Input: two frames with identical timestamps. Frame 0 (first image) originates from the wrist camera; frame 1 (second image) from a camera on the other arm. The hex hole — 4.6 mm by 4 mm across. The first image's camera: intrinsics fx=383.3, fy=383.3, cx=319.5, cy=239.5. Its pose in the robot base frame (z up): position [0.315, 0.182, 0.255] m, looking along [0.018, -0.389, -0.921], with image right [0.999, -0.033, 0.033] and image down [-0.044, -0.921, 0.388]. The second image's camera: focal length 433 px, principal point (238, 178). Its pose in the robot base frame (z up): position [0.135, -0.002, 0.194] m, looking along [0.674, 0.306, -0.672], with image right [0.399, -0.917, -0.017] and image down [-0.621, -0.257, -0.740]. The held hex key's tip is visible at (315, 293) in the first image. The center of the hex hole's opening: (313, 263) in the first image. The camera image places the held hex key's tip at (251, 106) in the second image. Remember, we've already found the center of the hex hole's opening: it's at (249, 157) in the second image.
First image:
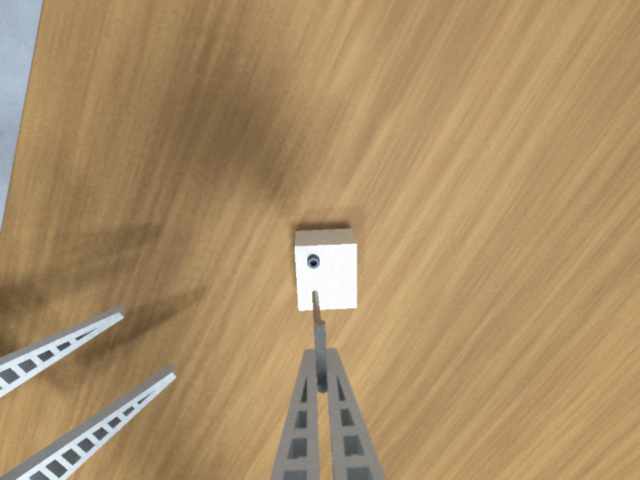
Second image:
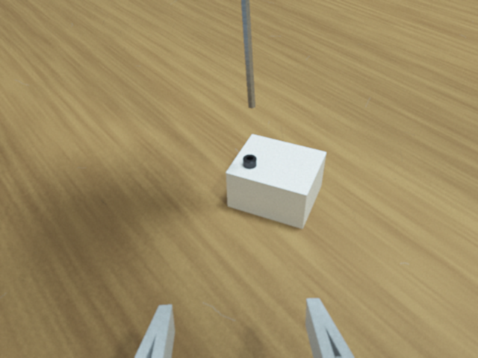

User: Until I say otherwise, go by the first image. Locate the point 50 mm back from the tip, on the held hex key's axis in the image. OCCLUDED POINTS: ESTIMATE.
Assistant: (319, 344)

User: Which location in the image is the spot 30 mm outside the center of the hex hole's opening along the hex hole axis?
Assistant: (314, 286)

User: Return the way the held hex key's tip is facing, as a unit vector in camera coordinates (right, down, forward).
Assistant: [-0.05, -0.32, 0.95]

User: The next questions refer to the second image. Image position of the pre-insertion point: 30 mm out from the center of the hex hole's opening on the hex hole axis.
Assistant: (249, 114)

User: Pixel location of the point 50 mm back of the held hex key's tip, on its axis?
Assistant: (245, 10)

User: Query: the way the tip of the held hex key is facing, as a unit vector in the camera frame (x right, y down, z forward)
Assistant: [0.07, 0.77, 0.64]

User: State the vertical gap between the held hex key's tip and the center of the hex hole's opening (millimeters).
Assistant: 35.1 mm

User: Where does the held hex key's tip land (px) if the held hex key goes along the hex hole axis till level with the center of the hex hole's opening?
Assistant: (251, 158)

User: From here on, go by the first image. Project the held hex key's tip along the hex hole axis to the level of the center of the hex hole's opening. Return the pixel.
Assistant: (313, 265)

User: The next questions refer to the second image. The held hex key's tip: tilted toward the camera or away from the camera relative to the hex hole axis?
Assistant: Toward

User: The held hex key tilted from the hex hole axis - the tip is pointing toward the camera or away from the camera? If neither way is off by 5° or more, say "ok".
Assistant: ok

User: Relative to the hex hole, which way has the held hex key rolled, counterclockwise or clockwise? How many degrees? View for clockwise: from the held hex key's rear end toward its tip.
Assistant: Can't tell exactly from this view: somewhere between 16° clockwise and 19° counterclockwise. A closer look or another angle would help.

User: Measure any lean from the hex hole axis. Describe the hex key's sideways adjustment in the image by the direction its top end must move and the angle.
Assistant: Right, 3°

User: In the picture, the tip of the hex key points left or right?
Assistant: right

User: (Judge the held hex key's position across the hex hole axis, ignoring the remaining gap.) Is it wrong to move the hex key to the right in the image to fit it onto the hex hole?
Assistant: Yes

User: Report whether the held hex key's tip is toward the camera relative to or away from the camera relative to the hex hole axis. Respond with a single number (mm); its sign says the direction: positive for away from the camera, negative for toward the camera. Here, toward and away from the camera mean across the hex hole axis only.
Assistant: -0.3
